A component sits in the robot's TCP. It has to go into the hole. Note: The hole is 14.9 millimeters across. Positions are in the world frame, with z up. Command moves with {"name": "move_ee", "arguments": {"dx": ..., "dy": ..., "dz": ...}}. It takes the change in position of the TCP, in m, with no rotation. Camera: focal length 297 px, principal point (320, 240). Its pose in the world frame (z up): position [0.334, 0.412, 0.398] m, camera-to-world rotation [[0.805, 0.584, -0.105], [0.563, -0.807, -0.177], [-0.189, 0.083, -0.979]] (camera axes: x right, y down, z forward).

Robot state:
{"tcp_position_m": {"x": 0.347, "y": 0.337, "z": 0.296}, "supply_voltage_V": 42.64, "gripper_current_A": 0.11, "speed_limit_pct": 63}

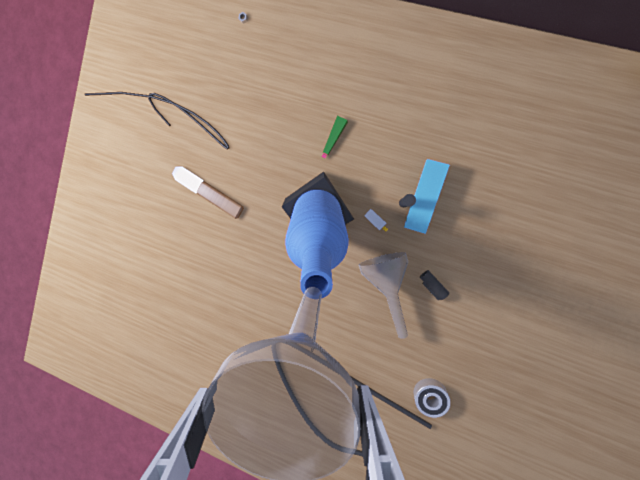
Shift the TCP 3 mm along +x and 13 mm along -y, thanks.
{"name": "move_ee", "arguments": {"dx": 0.003, "dy": -0.013, "dz": 0.000}}
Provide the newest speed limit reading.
63%
